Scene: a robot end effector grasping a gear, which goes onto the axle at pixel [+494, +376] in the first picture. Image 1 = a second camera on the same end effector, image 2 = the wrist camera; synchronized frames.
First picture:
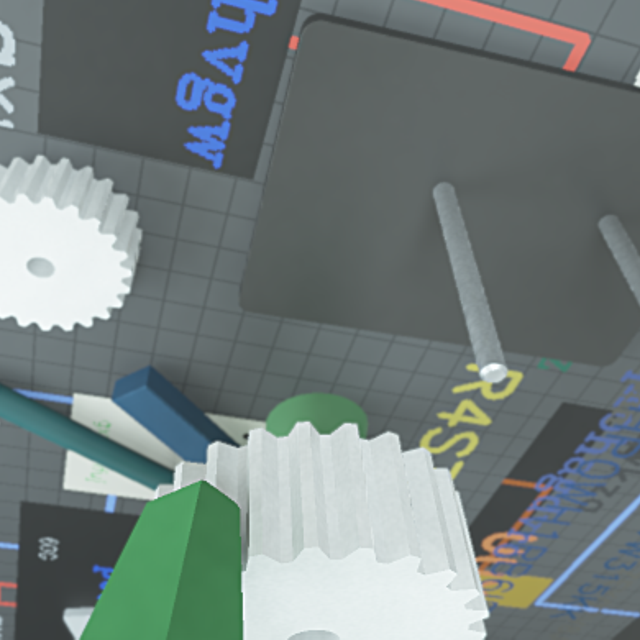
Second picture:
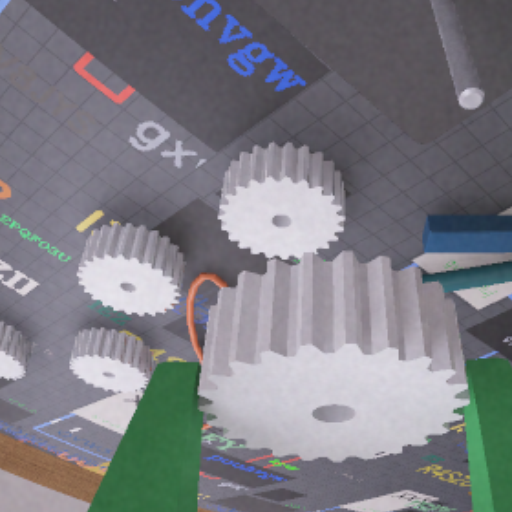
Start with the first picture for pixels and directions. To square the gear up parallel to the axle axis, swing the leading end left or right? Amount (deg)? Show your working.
Leading end at [305, 522]
10 mm back along its center line: [309, 584]
If it were straight, that would be at [306, 585]
The difference has a component of 3.0 px right
At about 6.83 px/mm, that's 3.0 / 6.83 = 0.4 mm
Its rear end leans asin(0.4 / 10) = 2° that way, so its leading end points left
Final answer: right, 2°

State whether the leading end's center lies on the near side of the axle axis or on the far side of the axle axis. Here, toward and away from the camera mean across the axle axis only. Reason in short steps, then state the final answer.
The first picture: leading end at [305, 522], axle at [494, 376]
The second picture: leading end at [332, 330], axle at [472, 101]
Let g be the gap along the axis, d the offset away from the first picture's camera, and s the offset to the right in the first picture
s ≈ -36.7 mm
In the first picture it looks 15.0 mm out along the axis: 0.77 g + 0.62 d + 0.1 s = 15.0
In the second picture it looks -37.3 mm across the axis (right is positive): 0.71 d + 0.7 s = -37.3
Solving: g = 37.4 mm, d = -16.4 mm
Final answer: near side

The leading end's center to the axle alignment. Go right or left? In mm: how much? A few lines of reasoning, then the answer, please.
Leading end at [305, 522], axle at [494, 376]
Gap along the axis ≈ 37.0 mm
Pushed straight on, it lands at [303, 347]
Its miss has a component of 184.8 px left
Scale that way ≈ 5.03 px/mm
Offset = 184.8 / 5.03 = 36.7 mm
Final answer: right, 36.7 mm

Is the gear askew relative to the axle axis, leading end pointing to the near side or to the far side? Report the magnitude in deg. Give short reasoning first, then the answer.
If it were straight, the gear would be seen about 60° from end-on
It's seen about 58° from end-on
Its rear end leans 60 - 58 = 2° to the near side, so its leading end points to the far side
Final answer: far side, 2°
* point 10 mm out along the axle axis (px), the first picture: [505, 415]
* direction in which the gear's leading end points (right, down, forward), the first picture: [-0.07, -0.61, 0.79]
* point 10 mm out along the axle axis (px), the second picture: [481, 132]
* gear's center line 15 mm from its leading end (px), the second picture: [333, 398]
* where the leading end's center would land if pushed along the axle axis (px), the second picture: [331, 193]

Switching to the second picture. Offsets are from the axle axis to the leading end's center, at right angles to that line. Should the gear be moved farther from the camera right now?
No

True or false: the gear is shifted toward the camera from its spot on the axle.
False
